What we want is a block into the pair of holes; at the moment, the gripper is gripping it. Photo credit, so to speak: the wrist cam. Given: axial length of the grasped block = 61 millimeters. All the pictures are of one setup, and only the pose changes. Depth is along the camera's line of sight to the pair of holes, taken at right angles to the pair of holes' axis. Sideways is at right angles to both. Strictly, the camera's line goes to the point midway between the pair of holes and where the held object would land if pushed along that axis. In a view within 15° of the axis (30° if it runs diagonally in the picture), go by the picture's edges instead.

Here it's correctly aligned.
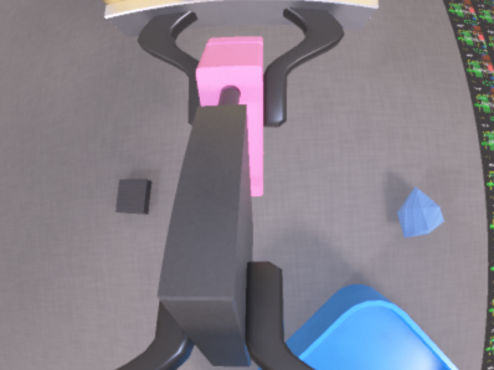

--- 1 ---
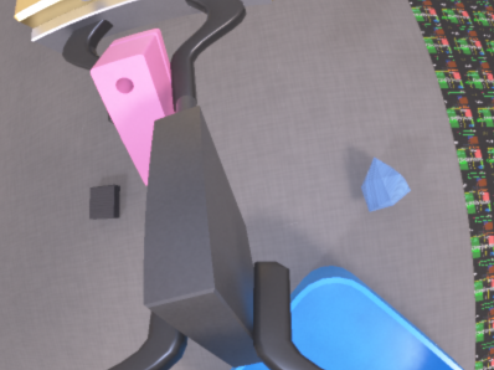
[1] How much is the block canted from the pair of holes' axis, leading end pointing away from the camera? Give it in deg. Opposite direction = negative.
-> +3
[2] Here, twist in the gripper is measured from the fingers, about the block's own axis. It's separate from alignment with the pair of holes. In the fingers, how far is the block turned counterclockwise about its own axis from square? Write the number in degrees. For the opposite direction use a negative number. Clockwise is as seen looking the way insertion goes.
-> +10
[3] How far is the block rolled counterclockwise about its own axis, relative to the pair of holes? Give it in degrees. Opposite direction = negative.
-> +5
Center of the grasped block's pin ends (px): (205, 147)
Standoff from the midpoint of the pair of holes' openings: 7 mm

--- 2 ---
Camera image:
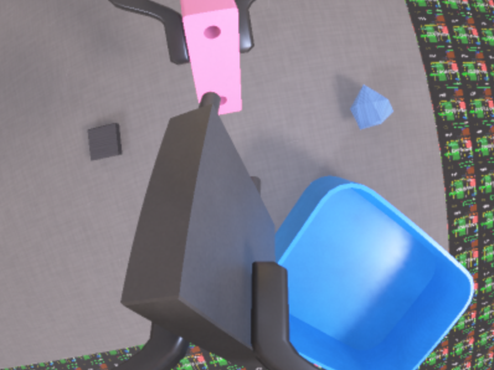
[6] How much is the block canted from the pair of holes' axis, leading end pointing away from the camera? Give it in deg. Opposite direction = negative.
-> +16
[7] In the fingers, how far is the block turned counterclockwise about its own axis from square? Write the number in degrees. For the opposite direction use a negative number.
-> +17
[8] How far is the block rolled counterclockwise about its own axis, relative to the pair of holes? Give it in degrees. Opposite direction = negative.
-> +17
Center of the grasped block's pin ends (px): (234, 143)
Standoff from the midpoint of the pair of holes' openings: 36 mm

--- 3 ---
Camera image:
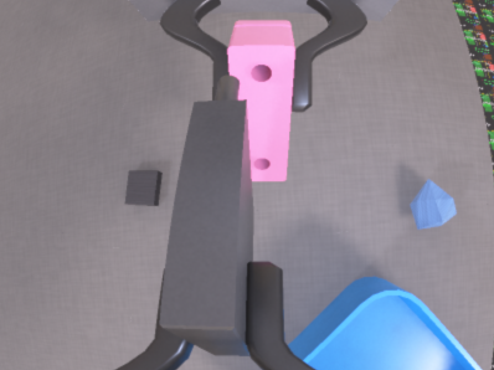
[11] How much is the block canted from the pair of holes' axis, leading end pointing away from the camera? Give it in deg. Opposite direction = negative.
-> -8
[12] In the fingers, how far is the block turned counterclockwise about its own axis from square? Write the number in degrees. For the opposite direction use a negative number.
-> 0
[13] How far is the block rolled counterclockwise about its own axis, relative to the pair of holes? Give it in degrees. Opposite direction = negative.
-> 0
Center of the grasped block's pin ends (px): (234, 128)
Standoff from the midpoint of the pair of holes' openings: 5 mm

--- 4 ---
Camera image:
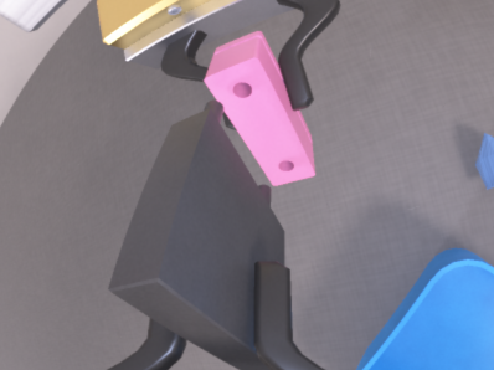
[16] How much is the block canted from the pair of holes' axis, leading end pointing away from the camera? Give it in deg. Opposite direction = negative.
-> +5
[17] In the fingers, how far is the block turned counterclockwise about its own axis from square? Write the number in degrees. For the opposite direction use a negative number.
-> +23
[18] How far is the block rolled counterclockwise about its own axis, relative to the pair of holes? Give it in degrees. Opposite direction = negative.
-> -1
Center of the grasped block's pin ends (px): (241, 151)
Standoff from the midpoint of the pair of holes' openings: 8 mm

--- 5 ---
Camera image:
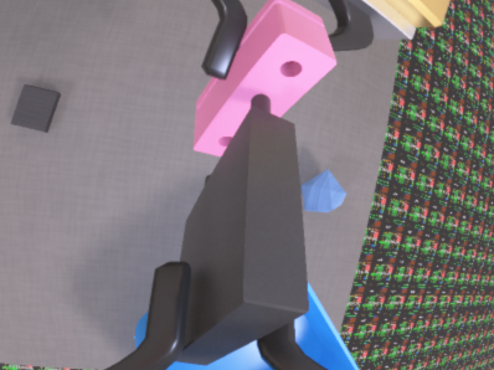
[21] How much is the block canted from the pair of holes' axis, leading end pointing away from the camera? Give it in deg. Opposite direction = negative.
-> +13
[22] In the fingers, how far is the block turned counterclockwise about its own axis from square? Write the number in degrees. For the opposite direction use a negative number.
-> -28
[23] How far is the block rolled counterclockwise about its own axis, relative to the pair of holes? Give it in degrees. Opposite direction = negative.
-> +4
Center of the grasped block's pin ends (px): (234, 143)
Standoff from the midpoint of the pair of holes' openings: 4 mm

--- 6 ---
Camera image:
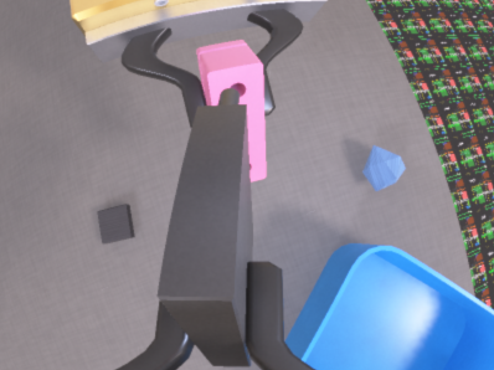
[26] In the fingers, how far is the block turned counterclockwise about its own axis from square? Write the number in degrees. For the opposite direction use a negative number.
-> 0
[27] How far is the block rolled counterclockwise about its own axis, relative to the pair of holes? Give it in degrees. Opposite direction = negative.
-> -1
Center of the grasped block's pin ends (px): (234, 143)
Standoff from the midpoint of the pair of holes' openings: 13 mm

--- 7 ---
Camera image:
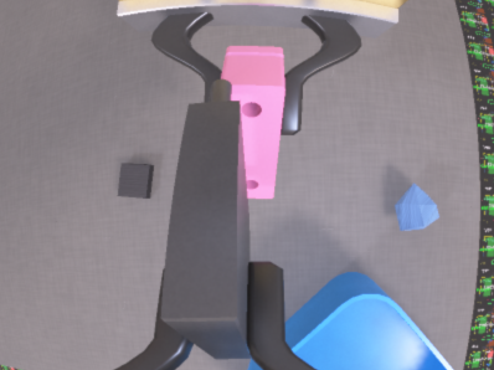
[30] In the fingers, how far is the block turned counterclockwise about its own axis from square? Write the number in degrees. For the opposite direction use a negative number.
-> 0
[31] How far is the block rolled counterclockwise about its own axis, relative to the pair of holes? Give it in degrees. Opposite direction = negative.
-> +2
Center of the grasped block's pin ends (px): (227, 133)
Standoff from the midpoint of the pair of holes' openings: 0 mm
